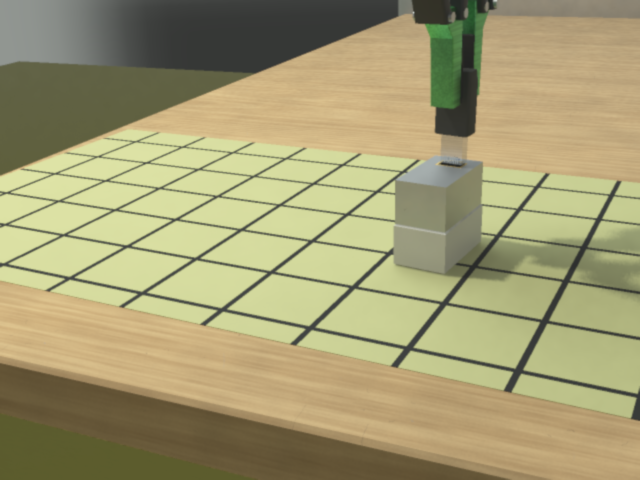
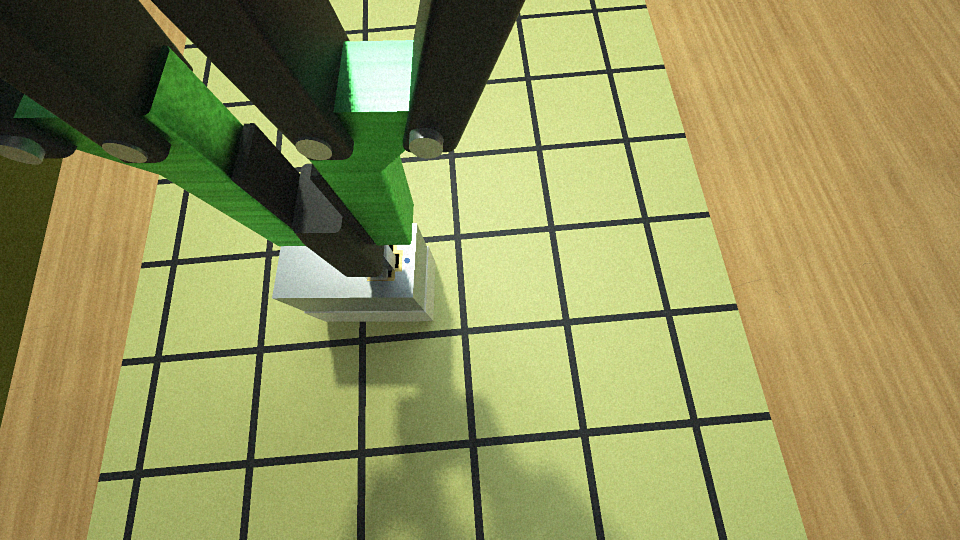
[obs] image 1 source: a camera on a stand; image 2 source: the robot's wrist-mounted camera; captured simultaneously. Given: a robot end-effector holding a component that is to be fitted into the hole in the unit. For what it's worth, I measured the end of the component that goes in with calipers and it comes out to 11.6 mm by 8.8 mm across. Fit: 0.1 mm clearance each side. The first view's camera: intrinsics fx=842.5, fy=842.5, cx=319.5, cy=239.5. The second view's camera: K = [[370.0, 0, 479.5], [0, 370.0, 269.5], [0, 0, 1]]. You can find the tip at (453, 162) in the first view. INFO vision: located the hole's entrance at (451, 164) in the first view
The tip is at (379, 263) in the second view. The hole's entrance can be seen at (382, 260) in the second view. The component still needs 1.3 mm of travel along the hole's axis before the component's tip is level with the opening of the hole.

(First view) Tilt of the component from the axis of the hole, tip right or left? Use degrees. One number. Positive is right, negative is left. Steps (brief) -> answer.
Tip at (453, 162)
20 mm back along its center line: (455, 123)
If it were straight, that would be at (454, 123)
The difference has a component of 0.8 px right
At about 2.03 px/mm, that's 0.8 / 2.03 = 0.4 mm
Its back end leans asin(0.4 / 20) = 1° that way, so its tip points left
Answer: -1
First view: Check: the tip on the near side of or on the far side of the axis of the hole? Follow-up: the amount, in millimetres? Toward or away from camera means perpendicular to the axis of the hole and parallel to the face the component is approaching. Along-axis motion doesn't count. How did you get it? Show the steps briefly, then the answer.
The first view: tip at (453, 162), hole at (451, 164)
The second view: tip at (379, 263), hole at (382, 260)
Let g be the gap along the axis, d the offset away from the first view's camera, and s the offset to the right in the first view
s ≈ 0.9 mm
In the first view it looks 0.9 mm out along the axis: 0.96 g + 0.29 d = 0.9
In the second view it looks -1.4 mm across the axis (right is positive): 0.95 d - 0.32 s = -1.4
Solving: g = 1.3 mm, d = -1.2 mm
Answer: Near side, 1.2 mm
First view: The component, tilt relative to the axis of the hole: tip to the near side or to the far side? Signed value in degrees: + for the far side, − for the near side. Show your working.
If it were straight, the component would be seen about 73° from end-on
It's seen about 74° from end-on
Its back end leans 74 - 73 = 1° to the far side, so its tip points to the near side
Answer: -1
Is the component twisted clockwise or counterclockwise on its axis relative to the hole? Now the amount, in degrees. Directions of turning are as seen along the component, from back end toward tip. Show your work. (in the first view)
Across its tip, its midline runs from (442, 160) to (464, 163)
Matched to the hole, that would run from (442, 160) to (464, 163)
So it's rolled about 0°
Answer: 0°
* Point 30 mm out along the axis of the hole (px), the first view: (453, 105)
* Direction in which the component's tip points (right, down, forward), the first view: [0.01, 0.93, 0.36]
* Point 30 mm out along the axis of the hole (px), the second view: (351, 224)
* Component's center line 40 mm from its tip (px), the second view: (333, 211)
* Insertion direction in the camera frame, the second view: [0.02, 0.30, 0.95]
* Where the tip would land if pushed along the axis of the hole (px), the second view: (380, 264)
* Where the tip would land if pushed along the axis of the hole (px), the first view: (453, 164)
